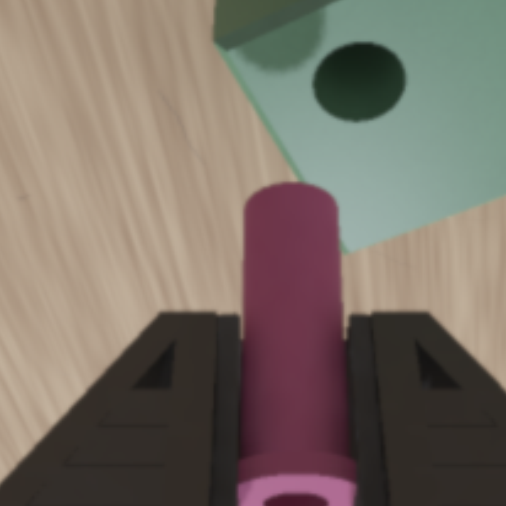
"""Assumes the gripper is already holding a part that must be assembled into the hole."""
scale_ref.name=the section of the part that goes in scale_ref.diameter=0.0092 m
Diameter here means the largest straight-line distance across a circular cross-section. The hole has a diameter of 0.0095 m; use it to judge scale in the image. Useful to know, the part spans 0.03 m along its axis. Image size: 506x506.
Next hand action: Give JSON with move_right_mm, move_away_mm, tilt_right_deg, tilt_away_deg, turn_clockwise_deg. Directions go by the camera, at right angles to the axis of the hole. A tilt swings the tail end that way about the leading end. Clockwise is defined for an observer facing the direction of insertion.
{"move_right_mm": 7.6, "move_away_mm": -5.4, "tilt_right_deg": 1, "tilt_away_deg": -13, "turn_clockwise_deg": 0}

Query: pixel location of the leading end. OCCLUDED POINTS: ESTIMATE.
(290, 211)

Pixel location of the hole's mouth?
(359, 83)

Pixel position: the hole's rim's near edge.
(357, 41)

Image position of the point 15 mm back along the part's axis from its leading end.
(293, 346)

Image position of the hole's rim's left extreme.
(312, 87)

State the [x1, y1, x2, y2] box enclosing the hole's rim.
[312, 41, 406, 122]

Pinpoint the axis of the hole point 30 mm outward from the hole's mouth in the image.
(383, 290)

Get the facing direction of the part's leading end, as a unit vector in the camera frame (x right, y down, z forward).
[0.00, -0.85, 0.53]

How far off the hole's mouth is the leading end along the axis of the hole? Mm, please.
12.9 mm

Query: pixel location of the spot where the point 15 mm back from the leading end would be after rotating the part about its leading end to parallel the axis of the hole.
(294, 323)

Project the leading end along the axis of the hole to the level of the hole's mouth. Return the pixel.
(288, 132)

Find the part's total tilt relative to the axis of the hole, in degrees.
13
